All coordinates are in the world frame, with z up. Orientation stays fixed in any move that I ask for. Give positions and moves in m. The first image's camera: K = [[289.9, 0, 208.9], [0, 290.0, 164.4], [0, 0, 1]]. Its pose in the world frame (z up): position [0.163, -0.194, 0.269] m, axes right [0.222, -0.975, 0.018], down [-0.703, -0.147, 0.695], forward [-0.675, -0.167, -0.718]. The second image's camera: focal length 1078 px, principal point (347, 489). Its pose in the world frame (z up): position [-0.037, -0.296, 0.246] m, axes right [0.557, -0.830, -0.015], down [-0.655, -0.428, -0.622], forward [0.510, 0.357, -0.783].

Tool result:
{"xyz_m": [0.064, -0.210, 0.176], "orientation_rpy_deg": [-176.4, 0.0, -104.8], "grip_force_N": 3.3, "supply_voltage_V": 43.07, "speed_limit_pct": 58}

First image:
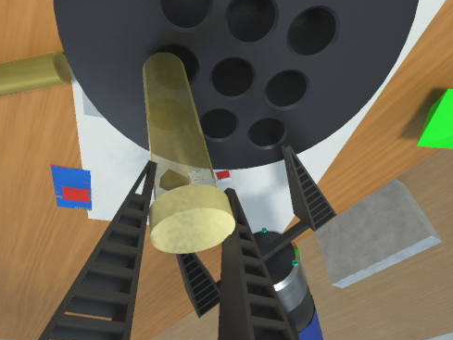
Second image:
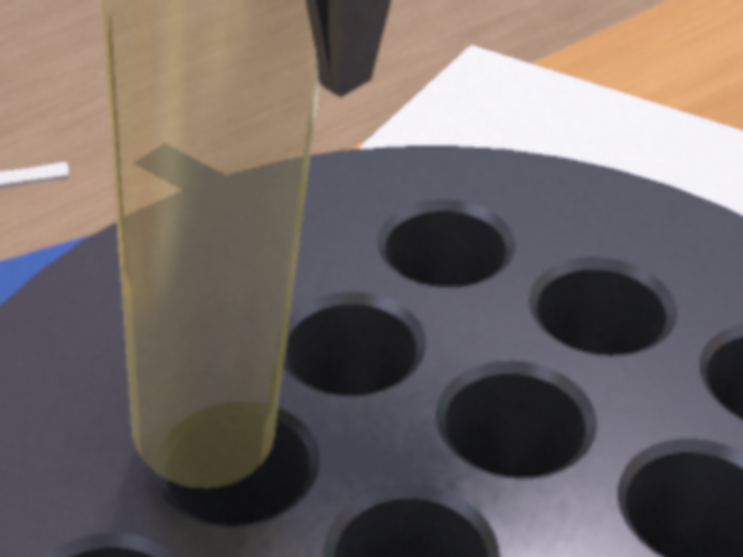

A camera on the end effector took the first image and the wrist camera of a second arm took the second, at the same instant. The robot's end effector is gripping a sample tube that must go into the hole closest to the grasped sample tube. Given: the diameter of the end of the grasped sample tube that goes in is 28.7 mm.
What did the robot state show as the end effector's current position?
[0.064, -0.210, 0.176]

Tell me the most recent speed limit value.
58%
